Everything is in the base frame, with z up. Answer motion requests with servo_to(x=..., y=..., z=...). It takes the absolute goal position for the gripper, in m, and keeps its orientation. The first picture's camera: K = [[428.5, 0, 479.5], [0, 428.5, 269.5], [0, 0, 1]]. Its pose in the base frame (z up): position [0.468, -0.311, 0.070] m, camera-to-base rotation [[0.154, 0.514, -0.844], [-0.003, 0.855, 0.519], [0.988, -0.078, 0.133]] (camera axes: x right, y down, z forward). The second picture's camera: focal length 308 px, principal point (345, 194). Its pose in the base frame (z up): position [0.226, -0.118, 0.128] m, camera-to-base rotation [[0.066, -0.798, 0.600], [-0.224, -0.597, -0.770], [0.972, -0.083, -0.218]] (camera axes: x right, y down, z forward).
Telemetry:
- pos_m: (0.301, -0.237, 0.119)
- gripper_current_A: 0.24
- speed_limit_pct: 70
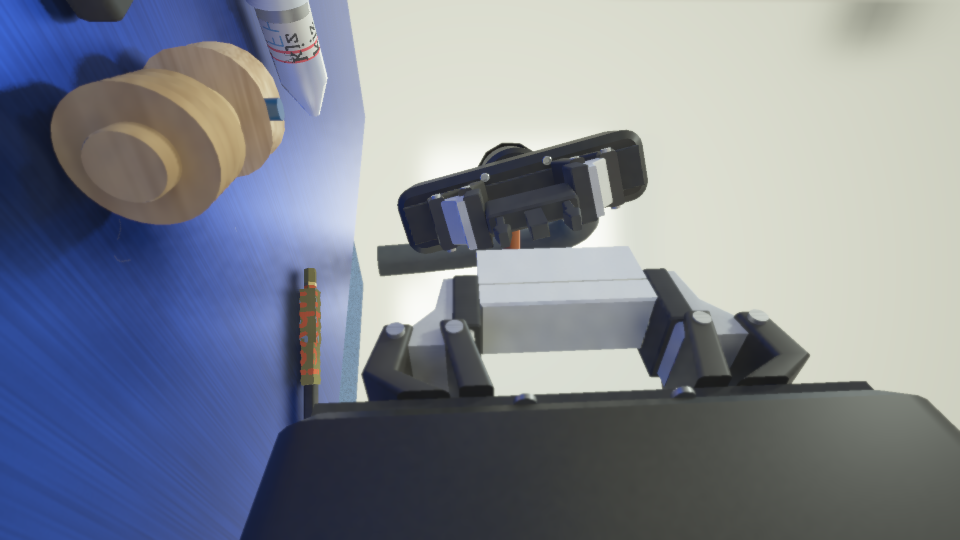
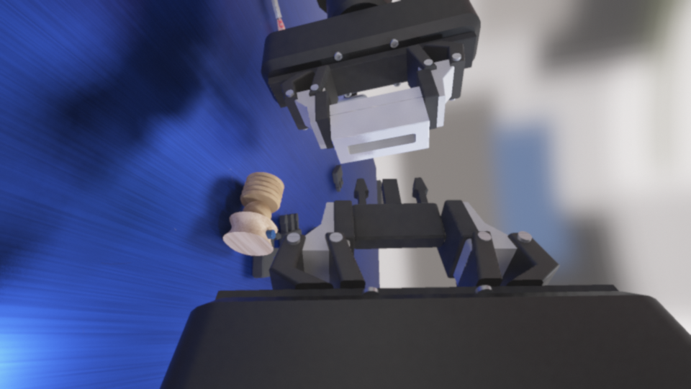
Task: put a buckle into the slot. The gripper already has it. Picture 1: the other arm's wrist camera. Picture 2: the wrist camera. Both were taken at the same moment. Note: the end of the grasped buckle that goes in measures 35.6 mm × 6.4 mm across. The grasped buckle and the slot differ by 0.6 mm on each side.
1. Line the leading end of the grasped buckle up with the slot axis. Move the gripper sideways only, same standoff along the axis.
servo_to(x=0.301, y=-0.235, z=0.119)
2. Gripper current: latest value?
0.24 A
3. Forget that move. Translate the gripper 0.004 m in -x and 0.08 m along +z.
servo_to(x=0.297, y=-0.237, z=0.199)
